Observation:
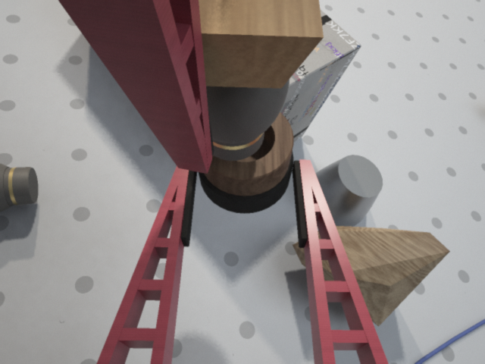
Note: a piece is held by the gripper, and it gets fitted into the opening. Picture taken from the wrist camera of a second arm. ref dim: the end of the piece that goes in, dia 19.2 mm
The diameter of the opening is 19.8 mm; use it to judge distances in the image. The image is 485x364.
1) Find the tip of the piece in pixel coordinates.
[232, 135]

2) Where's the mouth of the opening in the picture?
[245, 136]

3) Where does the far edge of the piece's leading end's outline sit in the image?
[232, 111]

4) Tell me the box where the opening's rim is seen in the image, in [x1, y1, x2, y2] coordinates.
[215, 113, 274, 161]

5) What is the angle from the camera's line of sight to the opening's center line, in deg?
36°

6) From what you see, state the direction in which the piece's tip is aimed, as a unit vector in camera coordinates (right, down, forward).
[-0.03, 0.45, 0.89]

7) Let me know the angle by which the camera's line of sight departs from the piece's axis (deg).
35°

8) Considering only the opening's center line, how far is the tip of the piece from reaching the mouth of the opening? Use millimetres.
6.5 mm

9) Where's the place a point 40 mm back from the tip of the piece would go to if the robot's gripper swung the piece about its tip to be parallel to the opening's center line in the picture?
[227, 17]

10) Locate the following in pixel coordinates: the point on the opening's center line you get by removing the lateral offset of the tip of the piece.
[245, 124]

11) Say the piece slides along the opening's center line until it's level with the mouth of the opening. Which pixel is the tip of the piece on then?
[232, 147]

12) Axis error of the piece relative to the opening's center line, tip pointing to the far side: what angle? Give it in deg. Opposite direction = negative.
2

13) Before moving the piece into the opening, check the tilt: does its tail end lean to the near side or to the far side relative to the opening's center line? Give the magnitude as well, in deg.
near side, 2°

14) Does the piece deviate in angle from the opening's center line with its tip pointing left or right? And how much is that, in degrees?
left, 1°

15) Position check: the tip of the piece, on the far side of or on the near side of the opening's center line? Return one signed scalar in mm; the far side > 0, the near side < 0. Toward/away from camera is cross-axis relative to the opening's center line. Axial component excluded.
-4.2

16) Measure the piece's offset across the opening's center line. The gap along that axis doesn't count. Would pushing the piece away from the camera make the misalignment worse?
No
